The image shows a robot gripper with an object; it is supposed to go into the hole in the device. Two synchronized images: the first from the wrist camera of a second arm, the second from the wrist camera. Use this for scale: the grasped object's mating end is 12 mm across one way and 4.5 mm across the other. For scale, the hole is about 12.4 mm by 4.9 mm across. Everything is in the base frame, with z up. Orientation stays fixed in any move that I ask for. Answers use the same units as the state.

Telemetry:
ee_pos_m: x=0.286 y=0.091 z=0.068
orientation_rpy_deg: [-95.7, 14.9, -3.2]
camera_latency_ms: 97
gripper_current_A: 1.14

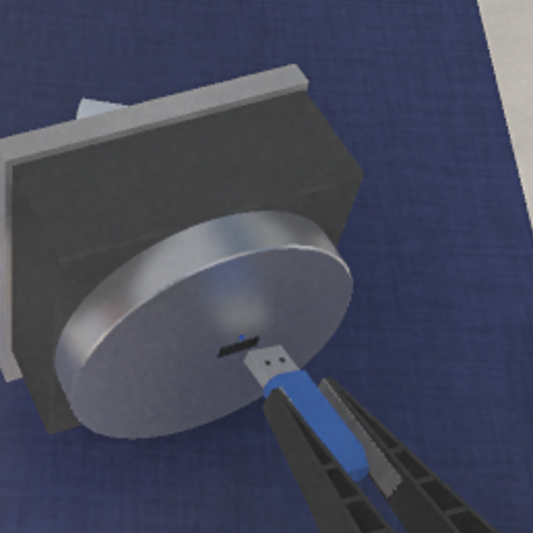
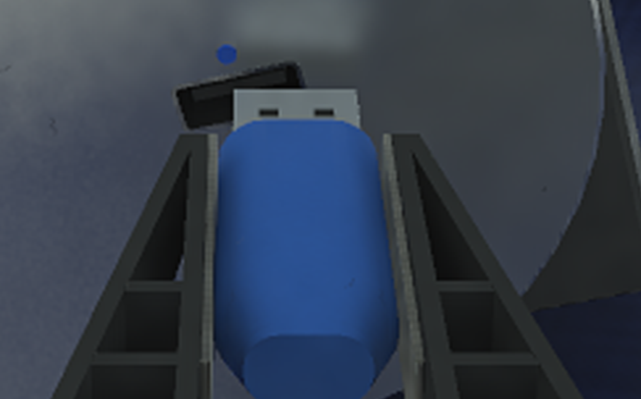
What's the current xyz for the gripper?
x=0.286 y=0.091 z=0.068
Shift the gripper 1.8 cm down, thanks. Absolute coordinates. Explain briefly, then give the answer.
Now at x=0.286 y=0.091 z=0.068
Move by x=0.000 y=0.000 z=-0.018
x: 0.286 + 0.000 = 0.286
y: 0.091 + 0.000 = 0.091
z: 0.068 - 0.018 = 0.050
So: x=0.286 y=0.091 z=0.050
